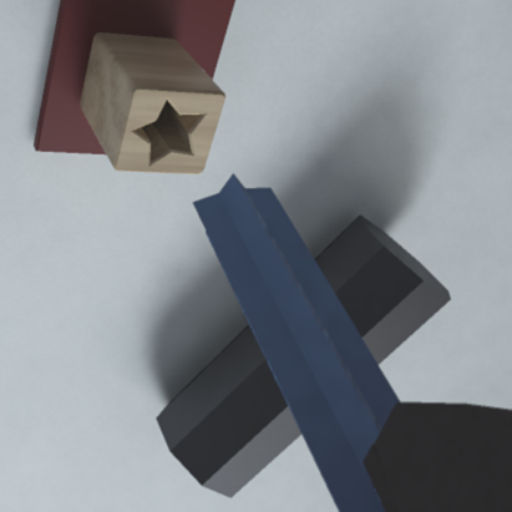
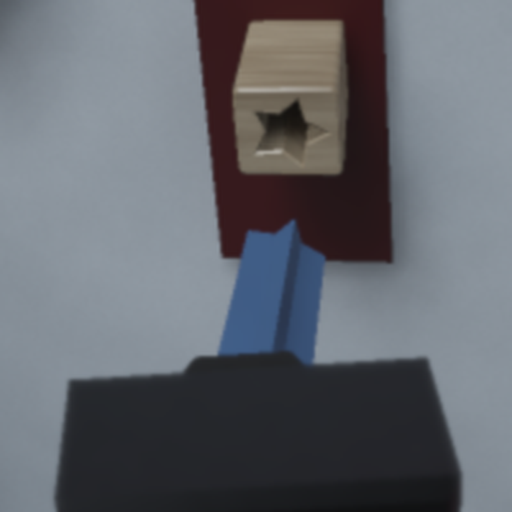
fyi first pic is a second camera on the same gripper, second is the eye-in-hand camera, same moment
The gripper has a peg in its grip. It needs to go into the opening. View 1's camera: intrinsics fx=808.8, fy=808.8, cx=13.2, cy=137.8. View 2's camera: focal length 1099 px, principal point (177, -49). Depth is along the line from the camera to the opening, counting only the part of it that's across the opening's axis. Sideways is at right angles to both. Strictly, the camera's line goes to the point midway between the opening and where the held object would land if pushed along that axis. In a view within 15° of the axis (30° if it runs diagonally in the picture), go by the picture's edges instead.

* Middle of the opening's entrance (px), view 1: (169, 133)
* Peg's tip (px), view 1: (229, 201)
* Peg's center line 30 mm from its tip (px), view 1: (342, 413)
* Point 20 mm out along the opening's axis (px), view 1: (222, 207)
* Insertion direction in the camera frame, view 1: [-0.17, -0.48, 0.86]
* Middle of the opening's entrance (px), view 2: (287, 133)
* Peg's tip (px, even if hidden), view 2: (283, 252)
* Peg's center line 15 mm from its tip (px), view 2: (270, 321)
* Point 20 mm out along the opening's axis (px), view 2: (274, 220)
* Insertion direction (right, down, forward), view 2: [0.17, -0.39, 0.90]
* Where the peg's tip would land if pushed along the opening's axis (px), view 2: (297, 149)
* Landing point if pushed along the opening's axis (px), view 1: (166, 116)
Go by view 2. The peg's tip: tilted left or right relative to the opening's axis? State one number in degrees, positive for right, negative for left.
1.5
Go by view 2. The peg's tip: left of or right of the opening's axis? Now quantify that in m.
Right, 0.0016 m
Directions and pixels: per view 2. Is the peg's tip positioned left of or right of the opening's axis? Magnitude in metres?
Right, 0.0016 m
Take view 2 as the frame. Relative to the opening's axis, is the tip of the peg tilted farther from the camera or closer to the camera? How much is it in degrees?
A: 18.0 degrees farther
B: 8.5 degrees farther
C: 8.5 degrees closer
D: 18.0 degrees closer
B
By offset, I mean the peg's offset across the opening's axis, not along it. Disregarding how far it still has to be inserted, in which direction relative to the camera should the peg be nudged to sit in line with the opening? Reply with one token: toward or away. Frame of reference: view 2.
toward
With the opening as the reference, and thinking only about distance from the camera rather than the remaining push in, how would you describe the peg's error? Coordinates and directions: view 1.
Closer to the camera than the target
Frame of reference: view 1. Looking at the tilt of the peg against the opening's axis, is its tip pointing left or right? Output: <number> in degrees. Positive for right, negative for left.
6.1
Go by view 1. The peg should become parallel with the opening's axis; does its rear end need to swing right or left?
Right
